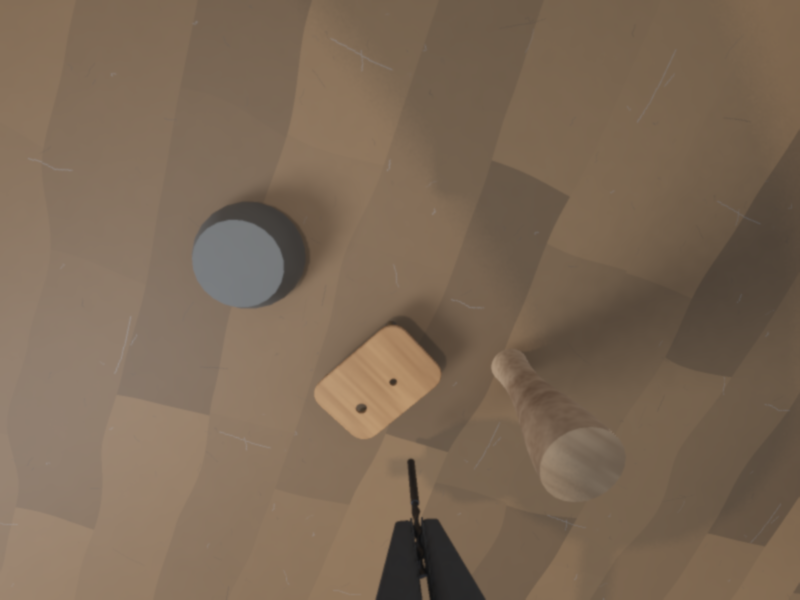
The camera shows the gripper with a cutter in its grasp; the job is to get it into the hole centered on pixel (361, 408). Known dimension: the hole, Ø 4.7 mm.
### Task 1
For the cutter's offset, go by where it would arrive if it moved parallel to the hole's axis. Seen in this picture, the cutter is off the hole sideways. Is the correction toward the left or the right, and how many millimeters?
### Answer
Toward the left, 18.8 mm
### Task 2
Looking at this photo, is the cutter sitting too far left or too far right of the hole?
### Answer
It's sitting too far right.
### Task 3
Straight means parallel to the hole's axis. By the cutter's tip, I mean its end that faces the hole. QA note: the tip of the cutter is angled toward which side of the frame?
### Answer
Right
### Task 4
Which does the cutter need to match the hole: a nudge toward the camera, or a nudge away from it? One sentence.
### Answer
It needs a nudge toward the camera.
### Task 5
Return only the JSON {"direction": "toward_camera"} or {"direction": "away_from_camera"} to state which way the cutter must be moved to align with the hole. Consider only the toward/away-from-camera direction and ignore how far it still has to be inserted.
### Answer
{"direction": "toward_camera"}
